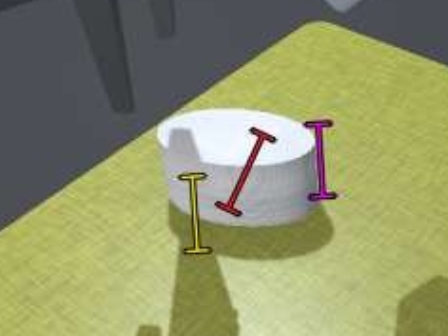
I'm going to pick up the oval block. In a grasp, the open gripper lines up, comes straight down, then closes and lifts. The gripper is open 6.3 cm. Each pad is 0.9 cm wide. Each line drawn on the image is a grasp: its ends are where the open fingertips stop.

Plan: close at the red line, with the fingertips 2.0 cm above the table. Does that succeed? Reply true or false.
true
